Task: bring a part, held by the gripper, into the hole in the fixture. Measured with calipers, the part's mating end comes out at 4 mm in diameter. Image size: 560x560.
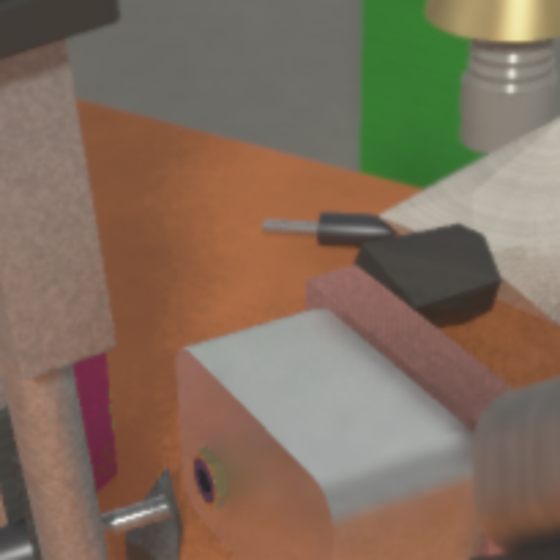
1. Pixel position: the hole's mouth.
(204, 480)
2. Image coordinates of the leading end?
(169, 504)
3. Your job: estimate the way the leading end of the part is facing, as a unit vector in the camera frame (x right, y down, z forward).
[0.95, -0.30, -0.02]
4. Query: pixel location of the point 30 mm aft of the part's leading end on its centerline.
(4, 557)
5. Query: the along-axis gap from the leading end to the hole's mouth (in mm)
8 mm
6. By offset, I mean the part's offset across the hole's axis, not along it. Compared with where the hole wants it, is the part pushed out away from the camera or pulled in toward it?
Pulled in
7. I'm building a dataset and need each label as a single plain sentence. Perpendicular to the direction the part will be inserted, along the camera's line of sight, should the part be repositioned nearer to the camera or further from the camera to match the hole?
It should be repositioned further from the camera.
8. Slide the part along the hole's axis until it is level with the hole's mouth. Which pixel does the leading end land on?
(213, 491)
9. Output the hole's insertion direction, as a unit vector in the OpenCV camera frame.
[0.92, -0.31, 0.26]
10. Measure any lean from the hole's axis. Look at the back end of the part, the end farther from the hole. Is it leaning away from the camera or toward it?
Away
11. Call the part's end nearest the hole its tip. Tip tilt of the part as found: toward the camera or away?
As found, the tip is tilted 16° toward the camera.
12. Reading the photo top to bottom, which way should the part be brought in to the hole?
Toward the top
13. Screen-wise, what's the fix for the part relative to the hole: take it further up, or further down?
Take it further up on the screen.
